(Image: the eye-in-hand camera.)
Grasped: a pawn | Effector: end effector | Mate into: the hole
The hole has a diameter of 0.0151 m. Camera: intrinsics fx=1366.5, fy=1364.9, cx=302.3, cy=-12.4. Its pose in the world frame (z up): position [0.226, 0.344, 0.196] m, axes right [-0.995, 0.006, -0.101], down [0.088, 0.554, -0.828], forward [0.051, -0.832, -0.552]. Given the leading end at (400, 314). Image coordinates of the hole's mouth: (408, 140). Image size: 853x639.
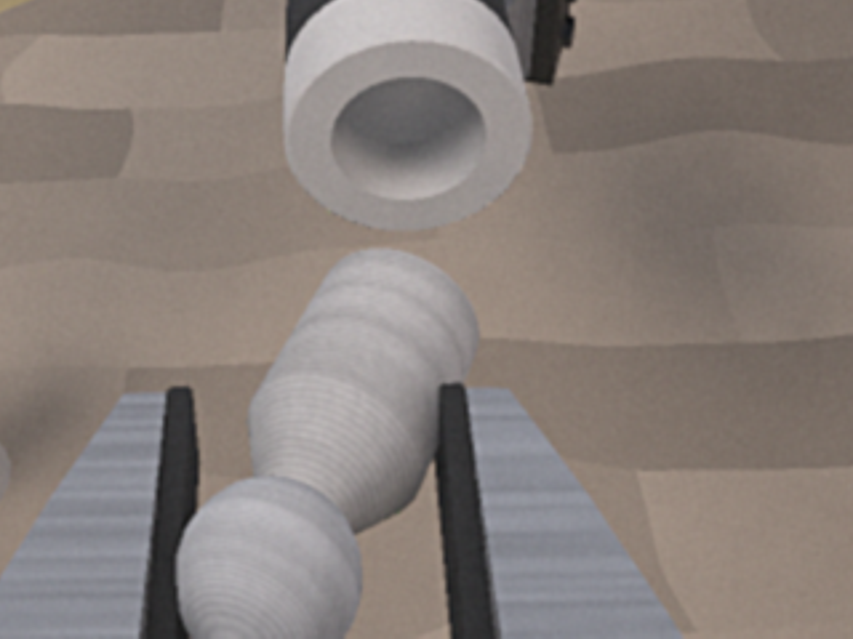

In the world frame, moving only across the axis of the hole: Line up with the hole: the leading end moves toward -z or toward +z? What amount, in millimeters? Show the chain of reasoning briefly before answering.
Move to the right ≈ 2.2 mm, along [-1.00, 0.00, 0.01]
Move away from the viewer ≈ 1.9 mm, along [-0.01, 0.03, -1.00]
z: 2.2 × 0.01 + 1.9 × -1.0 = -1.9 mm
Final answer: -z, 1.9 mm
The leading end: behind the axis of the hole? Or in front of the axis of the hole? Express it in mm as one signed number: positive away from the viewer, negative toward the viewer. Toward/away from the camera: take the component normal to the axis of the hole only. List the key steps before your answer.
Leading end at (400, 314), hole at (408, 140)
Gap along the axis ≈ 24.7 mm
Pushed straight in, it lands at (383, 126)
Its miss has a component of 15.4 px toward the viewer
Scale that way ≈ 8.15 px/mm
Offset = 15.4 / 8.15 = 1.9 mm
Final answer: -1.9
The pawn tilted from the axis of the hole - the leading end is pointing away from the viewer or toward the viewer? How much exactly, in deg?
Away, 8°
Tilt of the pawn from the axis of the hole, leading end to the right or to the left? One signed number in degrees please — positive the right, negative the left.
21
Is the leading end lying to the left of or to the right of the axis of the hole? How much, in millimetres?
Left, 2.2 mm
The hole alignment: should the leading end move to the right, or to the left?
Right
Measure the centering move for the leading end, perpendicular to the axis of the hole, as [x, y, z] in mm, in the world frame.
[-2.3, 0.1, -1.9]
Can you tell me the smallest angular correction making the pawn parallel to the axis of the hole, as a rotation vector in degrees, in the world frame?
[-8, -1, 21]
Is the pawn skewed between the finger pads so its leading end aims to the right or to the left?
Right
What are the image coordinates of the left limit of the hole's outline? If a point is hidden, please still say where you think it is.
(331, 147)
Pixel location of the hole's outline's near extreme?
(402, 77)
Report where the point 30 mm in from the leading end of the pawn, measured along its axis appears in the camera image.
(253, 607)
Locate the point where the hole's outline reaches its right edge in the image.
(486, 132)
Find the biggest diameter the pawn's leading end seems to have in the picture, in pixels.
156 px
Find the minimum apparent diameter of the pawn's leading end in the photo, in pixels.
114 px
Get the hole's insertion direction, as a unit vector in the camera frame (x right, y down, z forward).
[0.00, -0.53, 0.85]
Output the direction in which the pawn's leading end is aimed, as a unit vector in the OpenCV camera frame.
[0.37, -0.41, 0.83]
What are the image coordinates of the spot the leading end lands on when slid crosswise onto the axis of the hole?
(429, 329)
